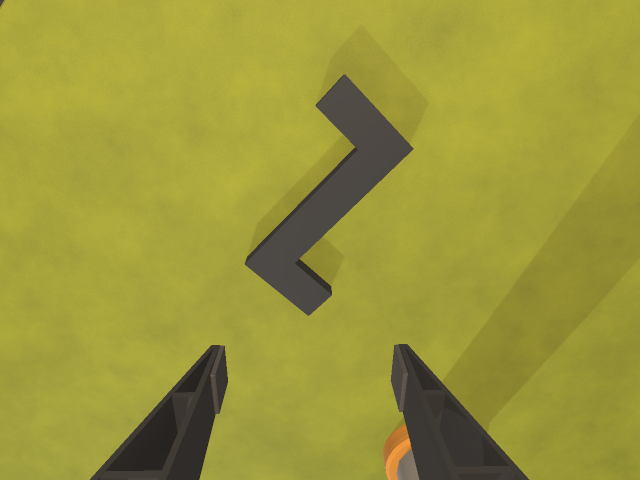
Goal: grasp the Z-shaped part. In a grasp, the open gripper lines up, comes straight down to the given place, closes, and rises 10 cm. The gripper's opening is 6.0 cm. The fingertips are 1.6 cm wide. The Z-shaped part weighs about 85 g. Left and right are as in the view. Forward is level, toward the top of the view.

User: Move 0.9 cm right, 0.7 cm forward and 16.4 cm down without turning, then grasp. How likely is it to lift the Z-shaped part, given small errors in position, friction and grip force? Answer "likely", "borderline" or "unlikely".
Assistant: borderline

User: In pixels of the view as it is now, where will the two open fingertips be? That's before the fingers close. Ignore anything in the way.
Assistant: (282, 208) and (362, 208)

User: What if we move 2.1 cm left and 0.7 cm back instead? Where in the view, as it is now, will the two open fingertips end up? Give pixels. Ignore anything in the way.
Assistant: (172, 379) and (335, 378)

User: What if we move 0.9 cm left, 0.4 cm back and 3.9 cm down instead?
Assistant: (223, 313) and (355, 313)

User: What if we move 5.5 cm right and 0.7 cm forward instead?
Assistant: (380, 345) and (545, 344)

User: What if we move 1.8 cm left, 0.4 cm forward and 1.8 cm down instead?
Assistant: (189, 326) and (339, 325)

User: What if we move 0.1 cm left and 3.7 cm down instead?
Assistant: (240, 308) and (373, 308)

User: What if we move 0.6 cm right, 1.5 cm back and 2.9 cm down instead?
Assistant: (256, 348) and (391, 347)

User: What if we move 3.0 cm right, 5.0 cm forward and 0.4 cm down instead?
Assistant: (307, 229) and (490, 230)
